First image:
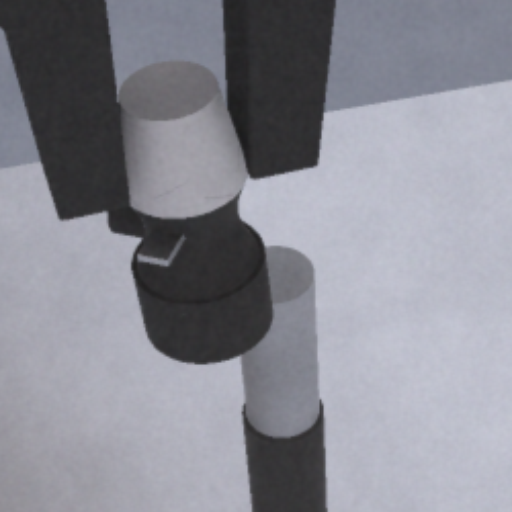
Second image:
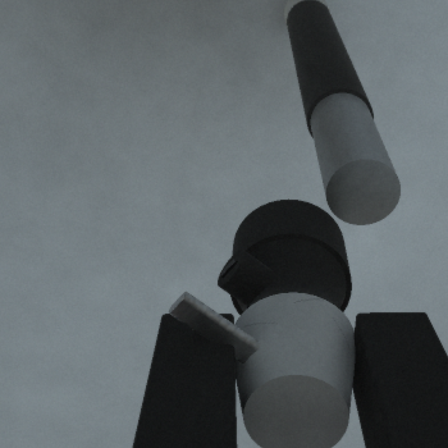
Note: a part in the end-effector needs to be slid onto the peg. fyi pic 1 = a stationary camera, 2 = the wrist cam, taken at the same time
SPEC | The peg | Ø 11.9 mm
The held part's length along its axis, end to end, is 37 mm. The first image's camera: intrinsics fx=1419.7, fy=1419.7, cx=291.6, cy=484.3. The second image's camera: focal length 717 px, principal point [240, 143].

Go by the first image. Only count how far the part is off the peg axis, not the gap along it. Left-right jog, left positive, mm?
-9.6 mm
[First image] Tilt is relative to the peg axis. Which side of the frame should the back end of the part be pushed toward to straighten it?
Right
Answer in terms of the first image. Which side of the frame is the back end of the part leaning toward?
Left
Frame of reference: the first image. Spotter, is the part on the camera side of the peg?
Yes
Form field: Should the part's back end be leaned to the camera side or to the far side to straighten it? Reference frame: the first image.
The back end should be leaned 2° to the camera side.
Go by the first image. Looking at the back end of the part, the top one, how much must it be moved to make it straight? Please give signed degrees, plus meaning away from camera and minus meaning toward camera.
-2°
